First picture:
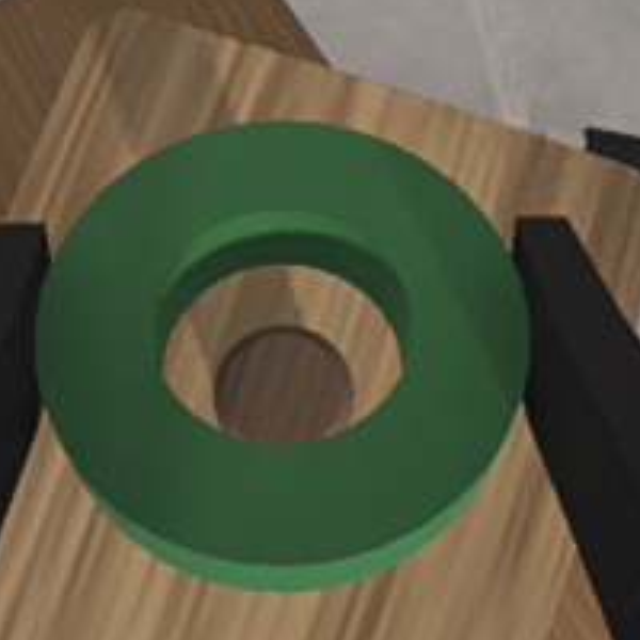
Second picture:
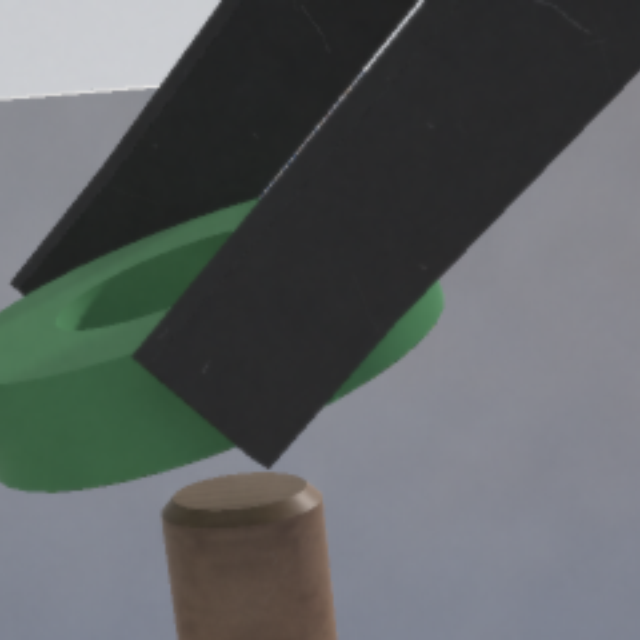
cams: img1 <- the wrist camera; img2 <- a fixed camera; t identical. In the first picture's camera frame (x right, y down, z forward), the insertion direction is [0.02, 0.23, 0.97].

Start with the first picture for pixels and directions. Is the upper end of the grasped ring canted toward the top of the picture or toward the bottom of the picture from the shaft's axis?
up
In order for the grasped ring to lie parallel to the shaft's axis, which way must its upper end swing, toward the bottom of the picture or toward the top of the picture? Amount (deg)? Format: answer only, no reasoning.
15 deg down
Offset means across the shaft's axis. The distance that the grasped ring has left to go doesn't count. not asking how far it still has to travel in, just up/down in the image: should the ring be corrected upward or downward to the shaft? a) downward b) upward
a
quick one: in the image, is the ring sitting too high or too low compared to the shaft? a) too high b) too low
a
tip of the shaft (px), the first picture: (283, 392)
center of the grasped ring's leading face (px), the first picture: (282, 368)
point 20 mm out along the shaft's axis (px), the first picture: (282, 373)
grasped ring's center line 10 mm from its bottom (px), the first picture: (282, 338)
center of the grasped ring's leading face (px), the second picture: (217, 378)
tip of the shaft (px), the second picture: (240, 490)
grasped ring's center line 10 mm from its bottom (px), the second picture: (190, 311)
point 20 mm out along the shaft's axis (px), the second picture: (223, 349)
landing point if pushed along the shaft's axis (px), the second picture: (231, 492)
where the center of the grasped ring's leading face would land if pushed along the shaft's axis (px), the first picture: (283, 384)
